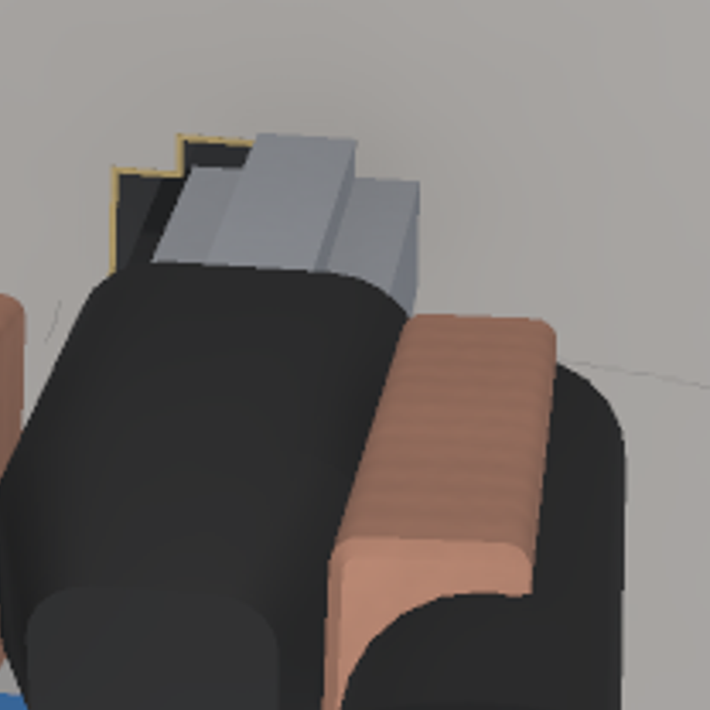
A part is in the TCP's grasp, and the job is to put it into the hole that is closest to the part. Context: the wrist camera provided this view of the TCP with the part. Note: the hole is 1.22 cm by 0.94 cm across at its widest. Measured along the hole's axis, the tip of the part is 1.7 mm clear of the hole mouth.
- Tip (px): [307, 227]
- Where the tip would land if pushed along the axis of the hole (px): [311, 211]
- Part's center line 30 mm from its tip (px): [181, 596]
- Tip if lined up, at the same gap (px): [228, 259]
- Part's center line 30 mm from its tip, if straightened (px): [209, 573]

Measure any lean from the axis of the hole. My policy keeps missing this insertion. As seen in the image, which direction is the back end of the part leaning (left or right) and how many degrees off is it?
Left, 2 degrees

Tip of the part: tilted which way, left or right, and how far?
2° to the right

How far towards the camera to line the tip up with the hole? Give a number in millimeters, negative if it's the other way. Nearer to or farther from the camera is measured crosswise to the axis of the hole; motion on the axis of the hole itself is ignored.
-3

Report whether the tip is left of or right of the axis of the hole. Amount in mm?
Right, 3 mm
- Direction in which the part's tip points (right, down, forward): [0.00, -0.39, 0.92]

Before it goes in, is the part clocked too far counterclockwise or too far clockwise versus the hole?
counterclockwise

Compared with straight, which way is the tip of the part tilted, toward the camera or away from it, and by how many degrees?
Toward the camera, 3°

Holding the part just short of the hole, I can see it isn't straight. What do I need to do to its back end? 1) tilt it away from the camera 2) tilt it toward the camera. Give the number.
2
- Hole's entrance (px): [233, 243]
